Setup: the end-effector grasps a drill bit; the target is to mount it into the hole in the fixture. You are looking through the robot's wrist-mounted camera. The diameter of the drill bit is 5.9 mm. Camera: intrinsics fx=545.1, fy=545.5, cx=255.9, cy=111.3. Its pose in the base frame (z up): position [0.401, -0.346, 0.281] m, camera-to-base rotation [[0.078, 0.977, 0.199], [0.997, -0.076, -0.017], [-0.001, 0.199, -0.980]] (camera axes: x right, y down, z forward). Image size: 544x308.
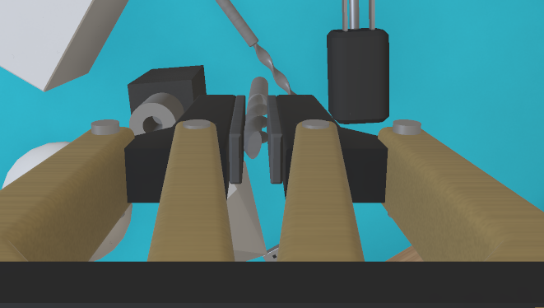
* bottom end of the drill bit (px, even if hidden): x=259, y=84
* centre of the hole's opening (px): x=152, y=125
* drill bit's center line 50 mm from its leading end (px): x=257, y=114
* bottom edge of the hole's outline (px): x=153, y=135
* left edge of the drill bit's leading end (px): x=252, y=84
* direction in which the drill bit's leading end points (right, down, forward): [0.02, -0.20, 0.98]
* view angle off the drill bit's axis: 8.7 degrees
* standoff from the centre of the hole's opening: 19.1 mm
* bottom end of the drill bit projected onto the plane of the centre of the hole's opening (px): x=259, y=77
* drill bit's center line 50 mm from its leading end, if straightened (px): x=260, y=114

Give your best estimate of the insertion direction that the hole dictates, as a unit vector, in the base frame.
[0.00, 0.00, -1.00]

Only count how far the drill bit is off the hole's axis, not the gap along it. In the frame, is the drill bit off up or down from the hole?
up

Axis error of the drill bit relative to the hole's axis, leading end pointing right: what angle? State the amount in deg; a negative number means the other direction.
1.0

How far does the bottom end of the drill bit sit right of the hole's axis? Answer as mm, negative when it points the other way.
41.1

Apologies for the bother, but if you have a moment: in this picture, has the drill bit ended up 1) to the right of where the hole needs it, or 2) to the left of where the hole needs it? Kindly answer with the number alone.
1

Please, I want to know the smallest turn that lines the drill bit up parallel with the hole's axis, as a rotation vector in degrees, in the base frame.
[-1, 0, 0]
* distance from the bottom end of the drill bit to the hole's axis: 45.2 mm
